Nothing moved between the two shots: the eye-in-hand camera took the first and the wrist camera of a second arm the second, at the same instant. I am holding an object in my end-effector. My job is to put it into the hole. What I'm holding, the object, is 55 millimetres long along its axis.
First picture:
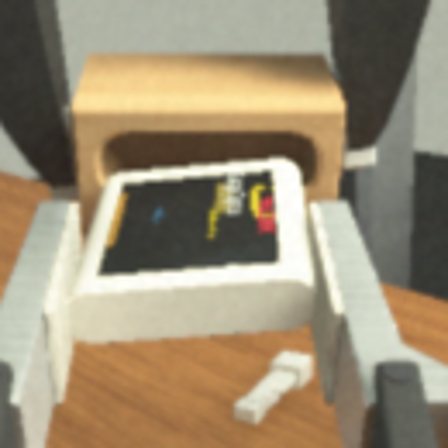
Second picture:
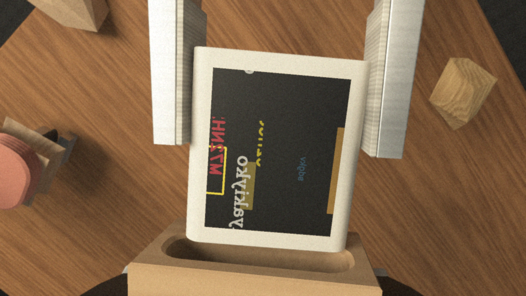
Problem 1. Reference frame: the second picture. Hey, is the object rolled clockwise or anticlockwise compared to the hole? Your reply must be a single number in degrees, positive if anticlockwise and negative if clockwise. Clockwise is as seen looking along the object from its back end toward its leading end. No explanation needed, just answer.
7

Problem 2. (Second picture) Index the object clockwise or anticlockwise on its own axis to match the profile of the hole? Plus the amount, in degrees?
7 degrees clockwise

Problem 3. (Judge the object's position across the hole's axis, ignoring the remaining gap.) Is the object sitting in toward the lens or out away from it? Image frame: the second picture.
out

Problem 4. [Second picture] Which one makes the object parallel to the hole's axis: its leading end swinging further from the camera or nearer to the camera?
nearer

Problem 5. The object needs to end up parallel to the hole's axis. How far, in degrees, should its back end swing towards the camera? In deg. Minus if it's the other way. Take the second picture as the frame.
-3

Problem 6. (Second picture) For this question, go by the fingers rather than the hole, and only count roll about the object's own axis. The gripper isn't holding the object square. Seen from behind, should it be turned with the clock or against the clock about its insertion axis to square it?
It should be turned with the clock.

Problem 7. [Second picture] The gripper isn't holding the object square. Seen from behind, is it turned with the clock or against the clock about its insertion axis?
It's turned against the clock.

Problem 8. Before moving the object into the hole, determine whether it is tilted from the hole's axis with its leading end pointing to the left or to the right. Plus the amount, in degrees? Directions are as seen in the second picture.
2 degrees left

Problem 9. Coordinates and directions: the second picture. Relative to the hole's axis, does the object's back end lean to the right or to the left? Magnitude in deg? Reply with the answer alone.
2 degrees right

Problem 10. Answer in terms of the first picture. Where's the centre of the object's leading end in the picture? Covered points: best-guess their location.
(201, 189)

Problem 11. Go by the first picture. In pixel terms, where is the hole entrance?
(209, 165)

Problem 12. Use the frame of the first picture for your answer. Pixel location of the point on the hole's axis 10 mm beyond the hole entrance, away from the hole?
(210, 184)

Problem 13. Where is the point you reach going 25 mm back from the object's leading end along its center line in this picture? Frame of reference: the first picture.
(196, 237)

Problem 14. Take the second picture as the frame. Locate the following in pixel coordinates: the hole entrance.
(256, 250)

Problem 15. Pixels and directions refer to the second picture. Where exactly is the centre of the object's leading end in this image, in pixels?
(265, 238)

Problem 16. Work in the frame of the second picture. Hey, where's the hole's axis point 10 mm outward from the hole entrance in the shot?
(258, 217)

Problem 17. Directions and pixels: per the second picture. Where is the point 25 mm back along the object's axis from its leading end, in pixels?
(273, 159)

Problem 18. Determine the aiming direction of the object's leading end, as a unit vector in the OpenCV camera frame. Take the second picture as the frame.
[-0.08, 0.98, 0.20]

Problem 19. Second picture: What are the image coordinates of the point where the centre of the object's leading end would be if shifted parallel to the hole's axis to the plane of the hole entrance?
(265, 242)

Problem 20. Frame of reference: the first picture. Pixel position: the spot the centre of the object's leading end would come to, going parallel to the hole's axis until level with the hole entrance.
(201, 186)

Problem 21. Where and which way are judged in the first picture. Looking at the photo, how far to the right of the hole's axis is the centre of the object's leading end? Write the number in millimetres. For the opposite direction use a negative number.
-2.2

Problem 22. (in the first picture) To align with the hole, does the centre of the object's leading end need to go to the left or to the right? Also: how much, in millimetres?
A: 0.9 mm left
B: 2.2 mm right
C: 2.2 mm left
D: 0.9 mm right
B
